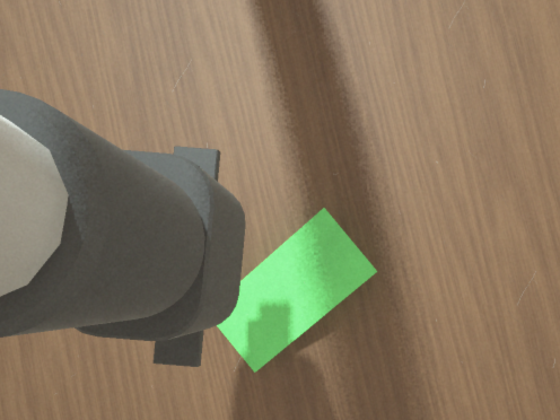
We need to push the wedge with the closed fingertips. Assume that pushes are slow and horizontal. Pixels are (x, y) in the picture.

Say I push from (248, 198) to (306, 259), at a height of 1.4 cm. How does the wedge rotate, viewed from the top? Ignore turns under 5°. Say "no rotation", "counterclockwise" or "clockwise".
clockwise
